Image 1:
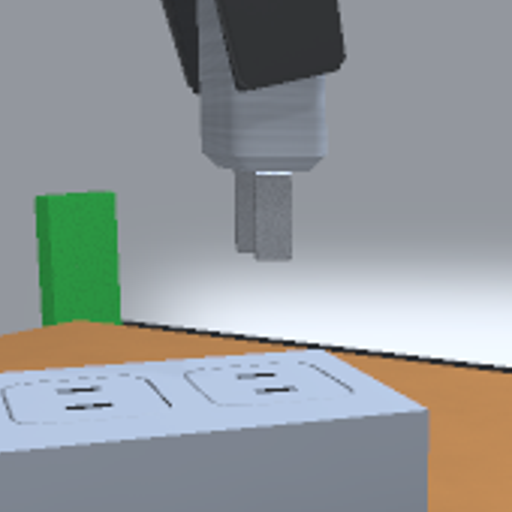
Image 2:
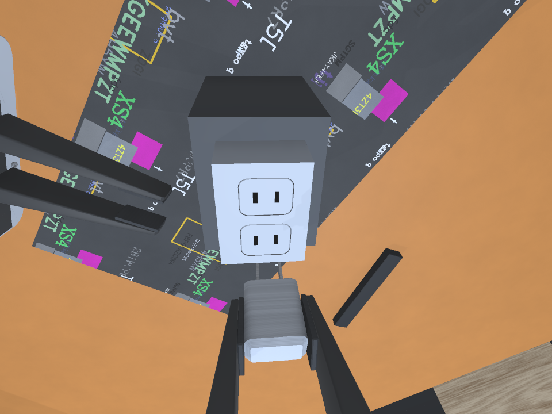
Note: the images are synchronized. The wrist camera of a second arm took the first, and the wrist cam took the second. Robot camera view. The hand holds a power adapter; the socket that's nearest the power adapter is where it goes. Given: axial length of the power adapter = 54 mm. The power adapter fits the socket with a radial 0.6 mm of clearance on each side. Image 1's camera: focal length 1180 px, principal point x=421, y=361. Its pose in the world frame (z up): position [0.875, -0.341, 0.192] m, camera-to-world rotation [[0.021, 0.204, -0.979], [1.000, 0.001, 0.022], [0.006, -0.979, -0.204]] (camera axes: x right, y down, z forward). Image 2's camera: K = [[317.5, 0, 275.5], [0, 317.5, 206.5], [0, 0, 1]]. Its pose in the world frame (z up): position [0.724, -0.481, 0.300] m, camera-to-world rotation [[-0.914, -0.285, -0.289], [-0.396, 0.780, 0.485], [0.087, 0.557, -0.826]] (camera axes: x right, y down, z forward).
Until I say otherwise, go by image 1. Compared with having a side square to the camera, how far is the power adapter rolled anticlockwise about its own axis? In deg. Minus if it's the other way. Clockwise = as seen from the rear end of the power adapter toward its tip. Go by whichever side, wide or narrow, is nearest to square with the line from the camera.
16
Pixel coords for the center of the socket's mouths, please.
x=266, y=382
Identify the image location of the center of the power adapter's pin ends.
x=263, y=256
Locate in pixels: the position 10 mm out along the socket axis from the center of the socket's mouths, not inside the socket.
x=264, y=328
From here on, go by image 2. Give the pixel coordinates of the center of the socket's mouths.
x=265, y=240
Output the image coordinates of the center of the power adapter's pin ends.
x=268, y=265
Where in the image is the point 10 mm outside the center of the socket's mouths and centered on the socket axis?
x=266, y=250
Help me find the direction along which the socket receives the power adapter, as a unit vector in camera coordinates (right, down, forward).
[-0.09, -0.56, 0.83]
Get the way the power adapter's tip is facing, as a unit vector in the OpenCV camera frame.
[-0.09, -0.56, 0.82]
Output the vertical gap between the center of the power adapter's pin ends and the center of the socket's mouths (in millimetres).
23
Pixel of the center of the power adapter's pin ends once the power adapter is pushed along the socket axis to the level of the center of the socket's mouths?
x=265, y=240
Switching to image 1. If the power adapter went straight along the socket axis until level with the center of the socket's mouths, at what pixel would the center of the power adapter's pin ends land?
x=266, y=382
